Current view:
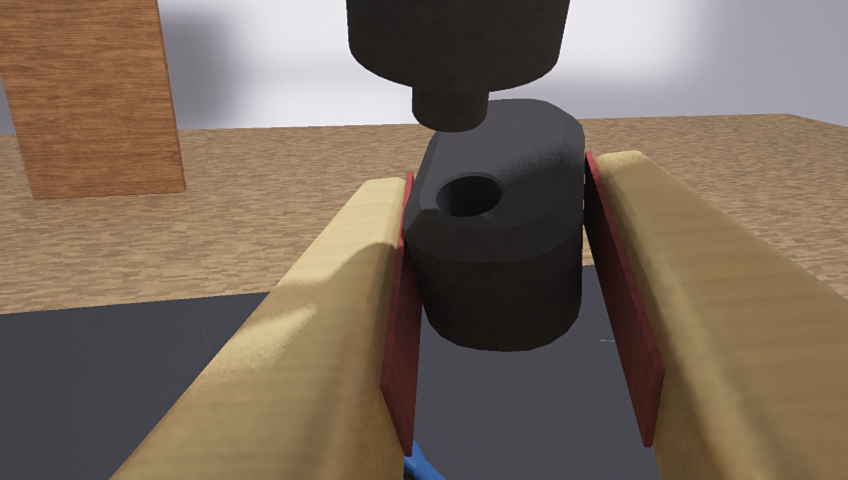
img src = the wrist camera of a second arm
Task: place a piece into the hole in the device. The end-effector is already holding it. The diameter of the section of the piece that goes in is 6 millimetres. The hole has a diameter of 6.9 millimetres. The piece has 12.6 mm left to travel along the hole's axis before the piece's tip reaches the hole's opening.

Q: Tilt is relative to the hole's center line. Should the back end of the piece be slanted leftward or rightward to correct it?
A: It should be slanted leftward.

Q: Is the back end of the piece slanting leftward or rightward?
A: It slants rightward.

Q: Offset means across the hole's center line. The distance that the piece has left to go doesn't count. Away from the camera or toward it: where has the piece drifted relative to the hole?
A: Toward it

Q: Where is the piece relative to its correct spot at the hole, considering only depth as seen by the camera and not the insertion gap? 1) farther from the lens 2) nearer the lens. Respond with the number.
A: 2

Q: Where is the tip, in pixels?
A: (449, 113)

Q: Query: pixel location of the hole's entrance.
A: (468, 193)

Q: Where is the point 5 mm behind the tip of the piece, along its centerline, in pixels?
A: (453, 53)

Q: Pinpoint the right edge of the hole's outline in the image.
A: (501, 188)

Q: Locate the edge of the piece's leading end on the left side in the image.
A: (411, 113)

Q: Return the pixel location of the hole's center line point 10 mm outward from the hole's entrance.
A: (455, 106)

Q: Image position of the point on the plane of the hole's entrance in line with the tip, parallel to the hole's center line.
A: (467, 230)

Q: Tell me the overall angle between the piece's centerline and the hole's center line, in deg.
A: 11
